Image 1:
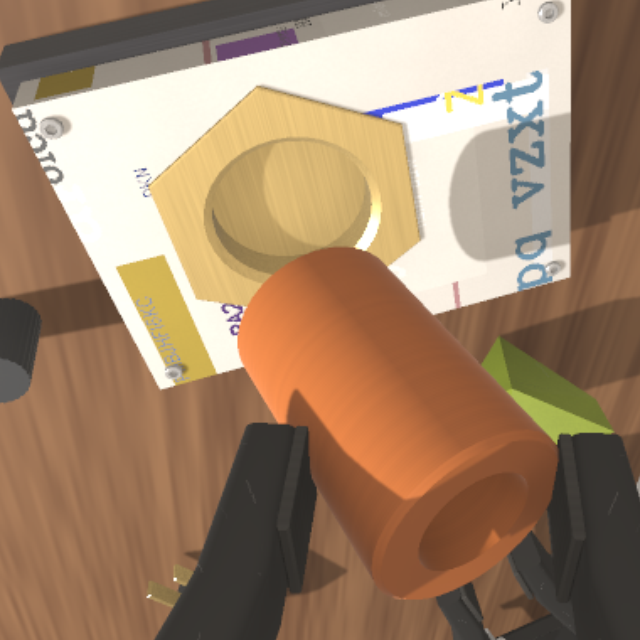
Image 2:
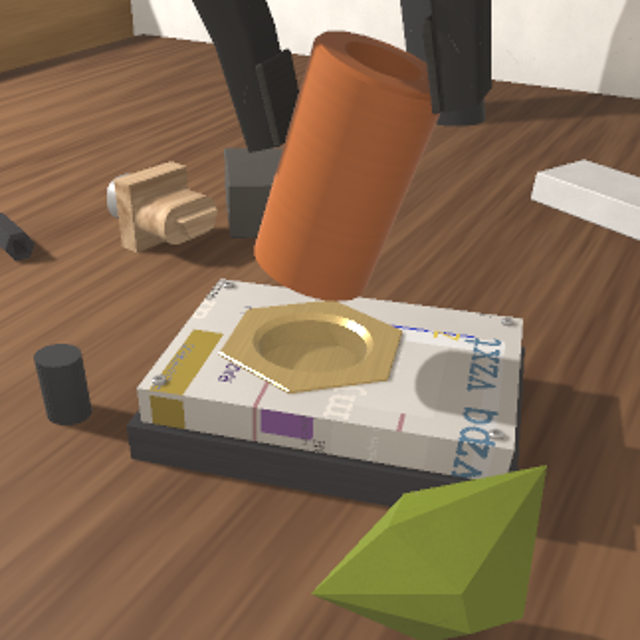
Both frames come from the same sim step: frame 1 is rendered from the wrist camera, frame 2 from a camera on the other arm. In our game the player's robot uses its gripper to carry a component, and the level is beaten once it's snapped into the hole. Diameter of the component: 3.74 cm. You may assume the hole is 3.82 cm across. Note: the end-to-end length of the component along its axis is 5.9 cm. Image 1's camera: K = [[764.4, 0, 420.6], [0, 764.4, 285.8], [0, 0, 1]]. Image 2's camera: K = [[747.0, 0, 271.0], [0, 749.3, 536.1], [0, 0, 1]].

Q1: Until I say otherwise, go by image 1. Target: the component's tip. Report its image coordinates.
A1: (320, 321)
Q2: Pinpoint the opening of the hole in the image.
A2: (295, 216)
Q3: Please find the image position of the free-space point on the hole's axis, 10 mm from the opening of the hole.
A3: (300, 240)
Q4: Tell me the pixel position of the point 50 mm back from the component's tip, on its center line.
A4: (445, 483)
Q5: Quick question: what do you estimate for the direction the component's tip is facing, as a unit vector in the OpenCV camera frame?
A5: [-0.52, -0.53, 0.67]
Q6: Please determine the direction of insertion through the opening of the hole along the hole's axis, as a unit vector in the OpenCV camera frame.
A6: [-0.25, -0.61, 0.75]
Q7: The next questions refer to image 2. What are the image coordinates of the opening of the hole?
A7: (313, 340)
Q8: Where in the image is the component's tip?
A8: (311, 265)
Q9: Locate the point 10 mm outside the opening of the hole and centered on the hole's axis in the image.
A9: (314, 314)
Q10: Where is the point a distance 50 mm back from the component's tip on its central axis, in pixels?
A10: (370, 98)
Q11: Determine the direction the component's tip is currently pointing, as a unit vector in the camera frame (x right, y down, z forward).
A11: [-0.28, 0.63, 0.72]
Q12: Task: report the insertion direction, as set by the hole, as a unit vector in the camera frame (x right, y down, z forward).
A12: [-0.01, 0.73, 0.68]
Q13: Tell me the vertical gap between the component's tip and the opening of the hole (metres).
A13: 0.0300 m
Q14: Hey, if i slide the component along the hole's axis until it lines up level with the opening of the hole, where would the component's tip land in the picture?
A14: (307, 351)
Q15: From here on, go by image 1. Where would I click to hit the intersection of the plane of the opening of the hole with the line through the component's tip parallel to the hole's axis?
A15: (302, 242)
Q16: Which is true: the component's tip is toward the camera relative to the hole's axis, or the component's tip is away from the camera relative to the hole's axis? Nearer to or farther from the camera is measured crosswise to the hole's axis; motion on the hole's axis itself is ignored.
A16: Away
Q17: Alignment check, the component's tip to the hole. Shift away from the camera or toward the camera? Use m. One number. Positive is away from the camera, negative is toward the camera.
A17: -0.0079
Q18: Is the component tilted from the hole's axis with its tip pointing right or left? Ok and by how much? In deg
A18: Left, 17°
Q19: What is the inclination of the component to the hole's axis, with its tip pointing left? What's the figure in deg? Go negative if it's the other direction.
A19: 17
